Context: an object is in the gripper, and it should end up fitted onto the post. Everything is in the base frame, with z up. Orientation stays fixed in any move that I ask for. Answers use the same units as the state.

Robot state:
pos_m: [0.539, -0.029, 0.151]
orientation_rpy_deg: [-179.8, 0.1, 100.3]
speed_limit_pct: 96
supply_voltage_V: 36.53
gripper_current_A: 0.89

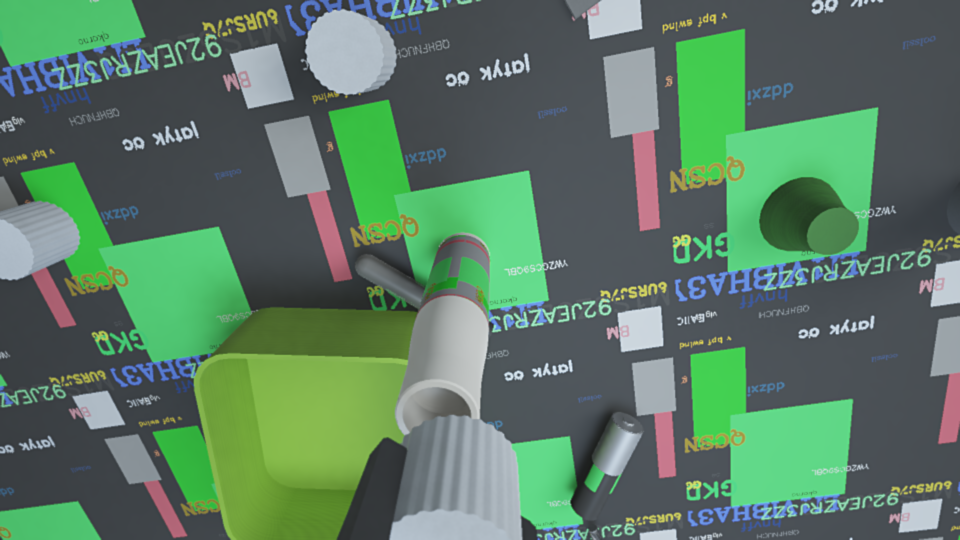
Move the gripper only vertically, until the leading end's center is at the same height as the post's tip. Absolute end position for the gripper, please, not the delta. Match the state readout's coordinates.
[0.539, -0.029, 0.135]

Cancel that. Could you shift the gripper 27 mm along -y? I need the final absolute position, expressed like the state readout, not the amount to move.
[0.539, -0.056, 0.151]

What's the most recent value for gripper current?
0.89 A
